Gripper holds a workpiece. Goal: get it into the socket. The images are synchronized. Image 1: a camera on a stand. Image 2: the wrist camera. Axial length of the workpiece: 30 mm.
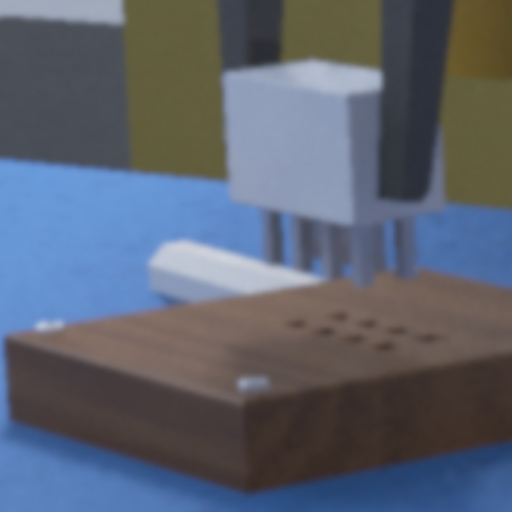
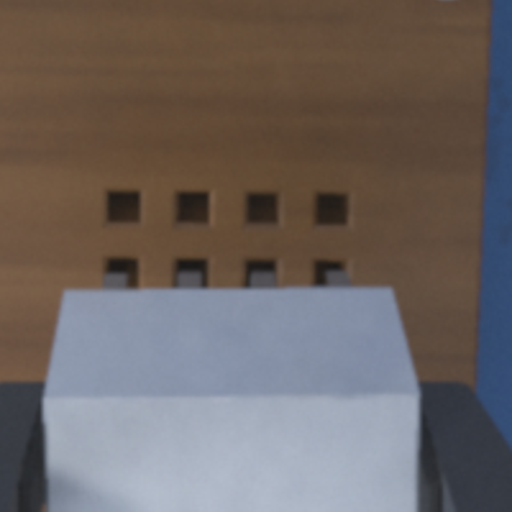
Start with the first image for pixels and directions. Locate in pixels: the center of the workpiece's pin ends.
(339, 271)
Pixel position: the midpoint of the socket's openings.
(364, 330)
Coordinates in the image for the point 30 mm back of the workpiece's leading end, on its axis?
(330, 79)
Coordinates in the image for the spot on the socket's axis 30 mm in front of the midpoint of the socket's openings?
(355, 140)
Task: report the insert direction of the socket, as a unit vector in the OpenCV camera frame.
[0.02, 0.98, 0.21]
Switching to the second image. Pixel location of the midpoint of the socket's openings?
(227, 243)
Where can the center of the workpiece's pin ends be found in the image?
(226, 318)
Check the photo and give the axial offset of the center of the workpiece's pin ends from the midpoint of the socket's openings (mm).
10.0 mm
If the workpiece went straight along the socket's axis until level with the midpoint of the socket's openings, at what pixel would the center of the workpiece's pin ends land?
(225, 275)
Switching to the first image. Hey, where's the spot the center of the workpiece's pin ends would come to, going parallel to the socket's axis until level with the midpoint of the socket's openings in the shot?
(342, 334)
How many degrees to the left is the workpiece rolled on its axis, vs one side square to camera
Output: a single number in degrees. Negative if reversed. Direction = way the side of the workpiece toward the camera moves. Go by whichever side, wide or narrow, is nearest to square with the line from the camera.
-35
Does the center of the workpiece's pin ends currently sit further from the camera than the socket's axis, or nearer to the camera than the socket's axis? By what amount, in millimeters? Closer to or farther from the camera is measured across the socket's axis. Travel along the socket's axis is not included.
nearer, 2.0 mm
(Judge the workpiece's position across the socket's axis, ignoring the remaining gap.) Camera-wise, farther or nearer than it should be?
Nearer
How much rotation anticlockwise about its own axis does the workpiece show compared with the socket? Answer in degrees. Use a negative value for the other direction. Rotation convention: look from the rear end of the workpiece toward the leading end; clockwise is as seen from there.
1
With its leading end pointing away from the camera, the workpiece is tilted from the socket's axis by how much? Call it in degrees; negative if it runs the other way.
0
